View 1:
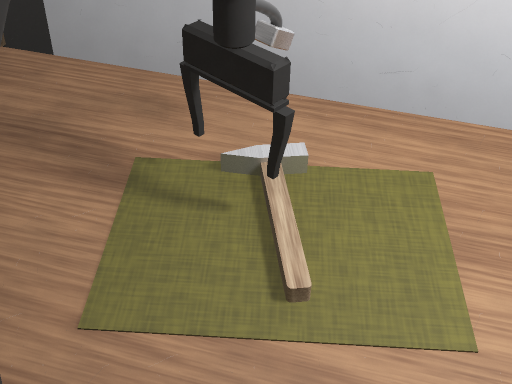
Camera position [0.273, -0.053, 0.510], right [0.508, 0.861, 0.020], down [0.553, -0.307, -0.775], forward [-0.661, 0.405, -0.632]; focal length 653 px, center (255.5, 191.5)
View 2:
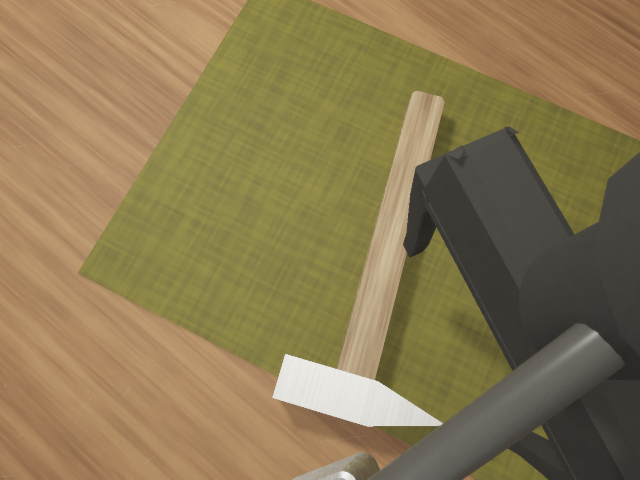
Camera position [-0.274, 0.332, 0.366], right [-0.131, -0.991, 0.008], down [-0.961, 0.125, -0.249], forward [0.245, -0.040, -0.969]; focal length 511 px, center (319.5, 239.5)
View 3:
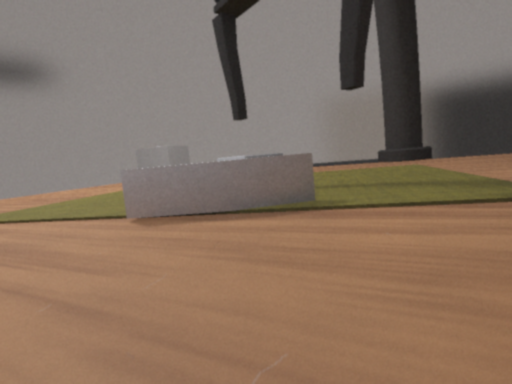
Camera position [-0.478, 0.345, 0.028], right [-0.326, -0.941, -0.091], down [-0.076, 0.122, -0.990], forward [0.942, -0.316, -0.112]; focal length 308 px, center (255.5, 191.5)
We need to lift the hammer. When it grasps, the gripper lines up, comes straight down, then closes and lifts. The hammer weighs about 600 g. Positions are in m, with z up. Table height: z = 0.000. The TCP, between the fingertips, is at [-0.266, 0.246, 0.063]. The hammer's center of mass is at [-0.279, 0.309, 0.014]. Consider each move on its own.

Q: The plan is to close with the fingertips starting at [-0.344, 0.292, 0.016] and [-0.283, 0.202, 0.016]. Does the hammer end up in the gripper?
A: No.

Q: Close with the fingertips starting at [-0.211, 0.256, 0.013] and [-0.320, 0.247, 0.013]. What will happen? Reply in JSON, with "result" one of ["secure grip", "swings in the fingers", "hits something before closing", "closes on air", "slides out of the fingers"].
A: {"result": "hits something before closing"}

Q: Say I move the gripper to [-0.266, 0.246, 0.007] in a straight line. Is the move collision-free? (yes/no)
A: no

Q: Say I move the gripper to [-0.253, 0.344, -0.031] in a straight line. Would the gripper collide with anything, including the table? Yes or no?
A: Yes

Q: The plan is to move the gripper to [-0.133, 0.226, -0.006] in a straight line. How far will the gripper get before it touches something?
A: About 0.092 m
